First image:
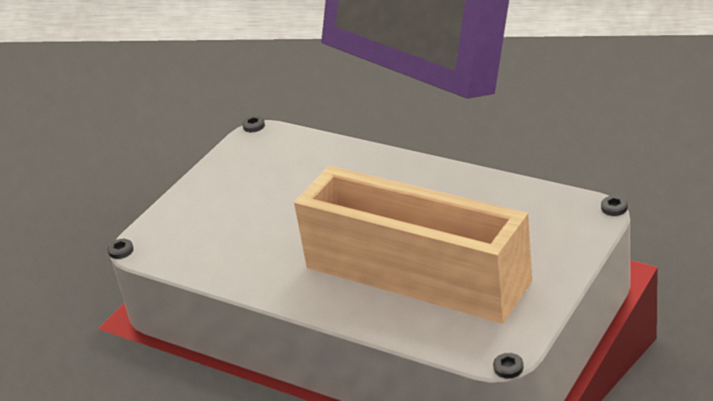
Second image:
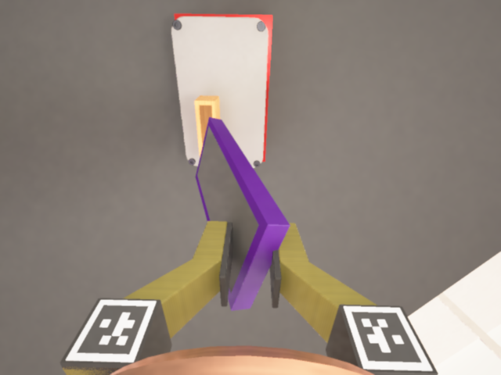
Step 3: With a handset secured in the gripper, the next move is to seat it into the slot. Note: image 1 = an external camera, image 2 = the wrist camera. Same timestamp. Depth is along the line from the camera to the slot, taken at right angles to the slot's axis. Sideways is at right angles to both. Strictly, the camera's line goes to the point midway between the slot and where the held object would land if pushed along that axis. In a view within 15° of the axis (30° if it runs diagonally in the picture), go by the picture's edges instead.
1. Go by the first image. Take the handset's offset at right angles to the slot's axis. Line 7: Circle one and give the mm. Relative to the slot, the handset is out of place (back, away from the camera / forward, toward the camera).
Back, away from the camera, 6.2 mm

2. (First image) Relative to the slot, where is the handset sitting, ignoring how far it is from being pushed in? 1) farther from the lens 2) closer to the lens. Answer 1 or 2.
1

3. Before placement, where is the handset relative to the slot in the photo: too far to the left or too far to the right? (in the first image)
It's too far to the right.

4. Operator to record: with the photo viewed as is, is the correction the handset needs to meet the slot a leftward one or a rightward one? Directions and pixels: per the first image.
Leftward

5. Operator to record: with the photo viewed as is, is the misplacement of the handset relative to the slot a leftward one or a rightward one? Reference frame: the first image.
Rightward

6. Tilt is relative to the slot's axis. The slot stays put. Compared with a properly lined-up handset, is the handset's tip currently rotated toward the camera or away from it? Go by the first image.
The tip is rotated 15° toward the camera.

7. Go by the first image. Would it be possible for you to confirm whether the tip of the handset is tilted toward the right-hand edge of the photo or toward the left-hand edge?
It is tilted toward the left-hand edge.

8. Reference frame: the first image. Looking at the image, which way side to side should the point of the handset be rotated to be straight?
Right

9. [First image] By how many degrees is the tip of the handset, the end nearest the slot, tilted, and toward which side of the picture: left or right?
14° to the left
